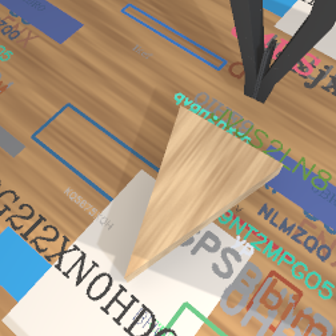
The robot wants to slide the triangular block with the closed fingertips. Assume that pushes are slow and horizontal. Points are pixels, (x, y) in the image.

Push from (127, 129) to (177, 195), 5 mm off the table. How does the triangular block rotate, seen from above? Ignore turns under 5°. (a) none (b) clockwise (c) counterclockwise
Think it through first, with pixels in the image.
In the image, it goes mostly down.
The center of mass is at (198, 181).
The push's line passes left of the center of mass.
Pushing down, left of the center of mass, turns it counterclockwise.
Answer: c
